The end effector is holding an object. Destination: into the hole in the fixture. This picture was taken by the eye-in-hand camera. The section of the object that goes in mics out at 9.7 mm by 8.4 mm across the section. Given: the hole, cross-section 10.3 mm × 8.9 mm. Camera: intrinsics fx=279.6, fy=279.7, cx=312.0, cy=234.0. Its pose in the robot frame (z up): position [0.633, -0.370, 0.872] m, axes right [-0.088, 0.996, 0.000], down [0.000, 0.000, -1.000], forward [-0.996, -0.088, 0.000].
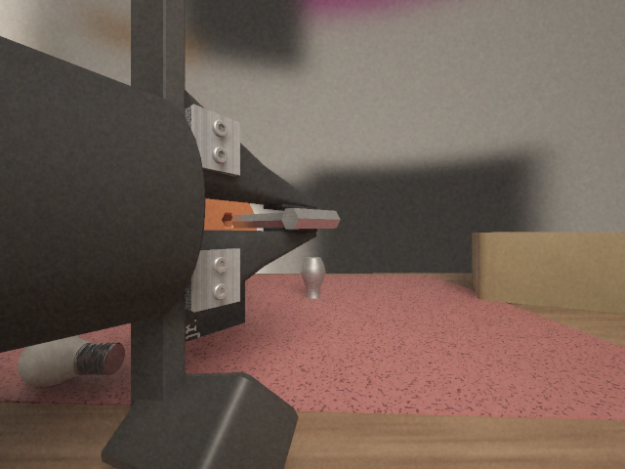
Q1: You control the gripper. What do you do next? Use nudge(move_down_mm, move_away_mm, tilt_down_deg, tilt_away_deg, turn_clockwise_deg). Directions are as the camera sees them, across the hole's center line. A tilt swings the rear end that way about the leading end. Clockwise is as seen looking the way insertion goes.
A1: nudge(-1.1, 5.2, -1, 3, 1)
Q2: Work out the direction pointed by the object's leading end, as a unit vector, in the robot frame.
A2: [-0.57, -0.82, 0.01]
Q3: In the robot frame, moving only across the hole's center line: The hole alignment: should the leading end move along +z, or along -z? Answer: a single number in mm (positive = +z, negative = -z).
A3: 1.5
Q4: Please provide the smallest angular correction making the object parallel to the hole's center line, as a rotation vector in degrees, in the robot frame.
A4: [1, 0, 3]
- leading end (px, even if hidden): [236, 221]
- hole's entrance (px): [229, 220]
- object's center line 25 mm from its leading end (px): [262, 221]
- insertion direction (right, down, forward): [-0.80, 0.00, 0.59]
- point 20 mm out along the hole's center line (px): [248, 219]
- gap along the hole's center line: 14.8 mm
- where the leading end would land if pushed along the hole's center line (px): [222, 222]
